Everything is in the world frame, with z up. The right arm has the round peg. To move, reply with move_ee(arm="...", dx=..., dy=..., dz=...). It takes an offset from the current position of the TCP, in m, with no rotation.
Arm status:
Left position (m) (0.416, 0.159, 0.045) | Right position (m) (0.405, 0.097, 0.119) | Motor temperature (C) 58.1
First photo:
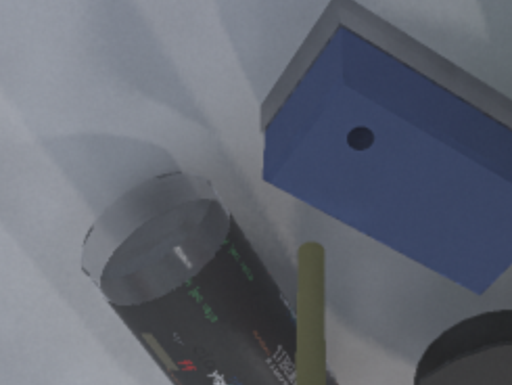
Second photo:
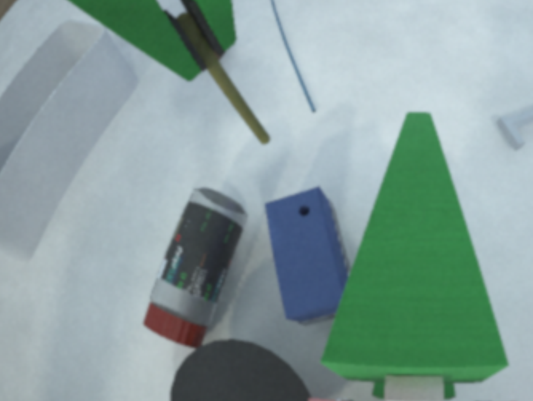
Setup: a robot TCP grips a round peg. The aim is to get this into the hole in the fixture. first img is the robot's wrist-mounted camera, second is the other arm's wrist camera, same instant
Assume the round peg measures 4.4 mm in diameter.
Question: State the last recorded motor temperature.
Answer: 58.1 C
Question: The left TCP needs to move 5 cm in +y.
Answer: move_ee(arm="left", dx=0.000, dy=0.050, dz=0.000)
